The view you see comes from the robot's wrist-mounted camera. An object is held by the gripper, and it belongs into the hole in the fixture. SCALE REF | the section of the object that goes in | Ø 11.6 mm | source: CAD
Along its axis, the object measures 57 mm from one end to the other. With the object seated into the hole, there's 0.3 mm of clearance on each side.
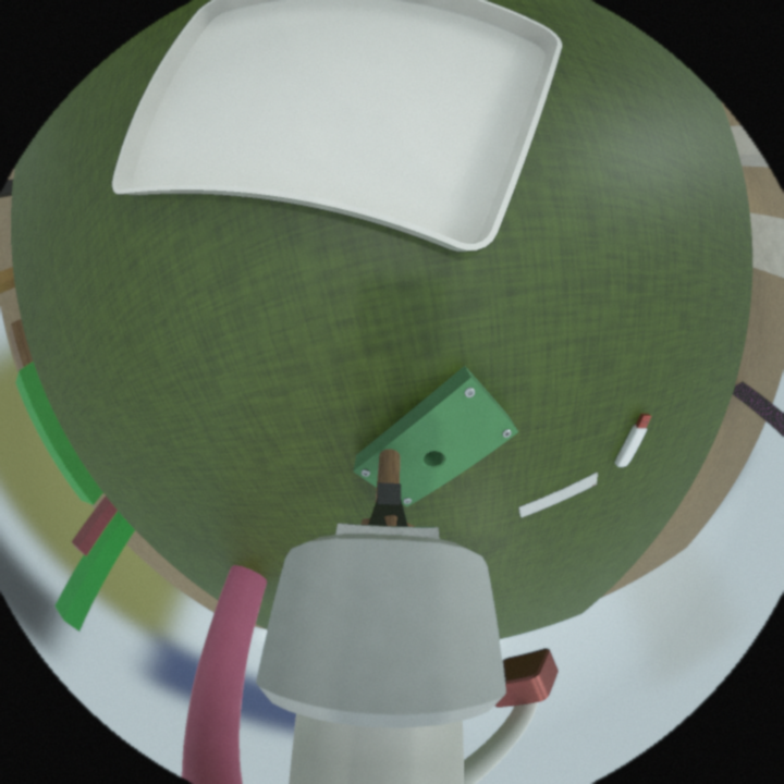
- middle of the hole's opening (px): (433, 459)
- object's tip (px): (389, 456)
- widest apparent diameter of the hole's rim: 21 px
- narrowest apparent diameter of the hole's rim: 15 px
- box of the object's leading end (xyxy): [379, 449, 399, 463]
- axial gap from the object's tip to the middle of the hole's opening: 2 mm
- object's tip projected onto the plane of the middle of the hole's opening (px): (389, 454)
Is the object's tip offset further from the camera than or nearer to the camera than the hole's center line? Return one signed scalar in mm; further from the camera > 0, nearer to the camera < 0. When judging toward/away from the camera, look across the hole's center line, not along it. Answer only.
-6
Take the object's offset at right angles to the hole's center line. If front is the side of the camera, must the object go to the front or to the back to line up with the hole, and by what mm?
To the back, 6 mm.
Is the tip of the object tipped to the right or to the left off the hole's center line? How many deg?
0 deg
